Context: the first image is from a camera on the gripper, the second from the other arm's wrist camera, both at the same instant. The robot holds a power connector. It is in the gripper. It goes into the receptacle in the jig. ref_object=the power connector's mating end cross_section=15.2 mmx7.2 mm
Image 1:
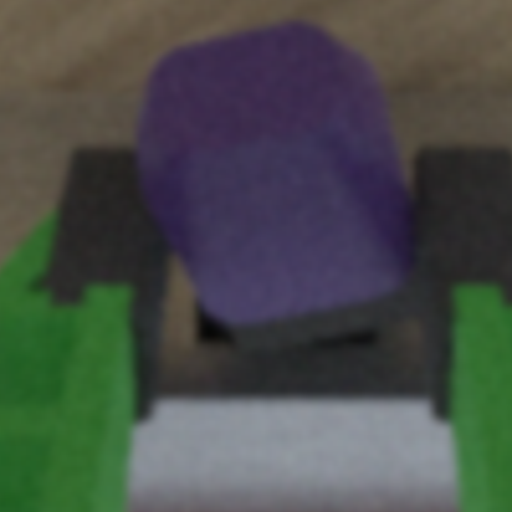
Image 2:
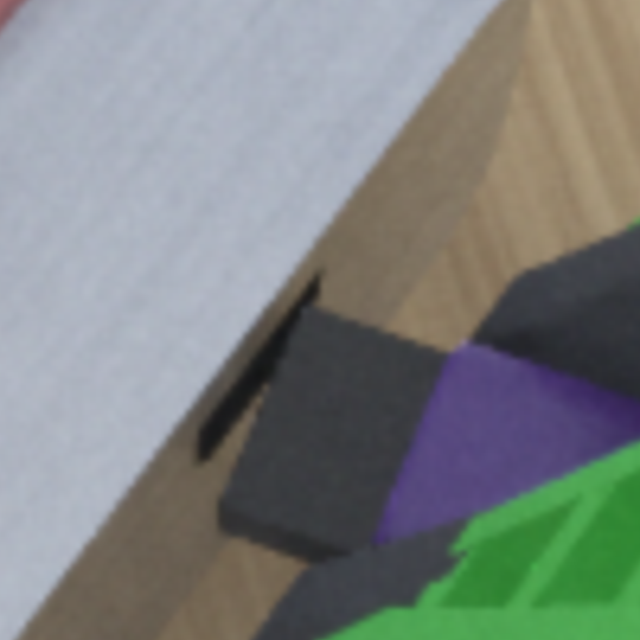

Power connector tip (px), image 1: (326, 299)
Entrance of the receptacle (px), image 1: (284, 306)
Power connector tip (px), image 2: (260, 425)
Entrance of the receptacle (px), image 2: (257, 374)
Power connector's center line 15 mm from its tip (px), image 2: (483, 503)
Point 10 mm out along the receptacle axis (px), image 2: (390, 450)
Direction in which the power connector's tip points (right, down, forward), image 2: [-0.90, -0.32, 0.28]
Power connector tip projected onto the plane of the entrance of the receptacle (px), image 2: (229, 407)
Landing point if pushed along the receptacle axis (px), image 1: (325, 313)

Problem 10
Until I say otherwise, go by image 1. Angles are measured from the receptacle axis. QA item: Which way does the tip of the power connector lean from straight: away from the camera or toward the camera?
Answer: The tip leans 3° away from the camera.

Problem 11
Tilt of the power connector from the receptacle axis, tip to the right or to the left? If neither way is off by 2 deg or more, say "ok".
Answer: Right

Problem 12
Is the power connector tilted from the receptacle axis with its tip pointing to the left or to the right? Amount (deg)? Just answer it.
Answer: Right, 11 deg

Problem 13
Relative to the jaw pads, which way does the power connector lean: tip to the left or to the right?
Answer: Right

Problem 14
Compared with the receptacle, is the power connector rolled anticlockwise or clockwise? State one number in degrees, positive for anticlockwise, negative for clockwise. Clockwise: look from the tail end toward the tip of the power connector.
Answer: 7

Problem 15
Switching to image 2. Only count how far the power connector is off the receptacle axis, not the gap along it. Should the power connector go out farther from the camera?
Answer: Yes

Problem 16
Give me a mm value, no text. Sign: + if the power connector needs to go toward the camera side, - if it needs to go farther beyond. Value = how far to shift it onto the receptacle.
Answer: -2.2

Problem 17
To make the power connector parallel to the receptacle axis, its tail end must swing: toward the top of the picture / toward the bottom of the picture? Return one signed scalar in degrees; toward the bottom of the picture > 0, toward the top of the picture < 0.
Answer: 11

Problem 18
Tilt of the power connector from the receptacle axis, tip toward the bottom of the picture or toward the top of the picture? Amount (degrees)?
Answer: Down, 11 deg
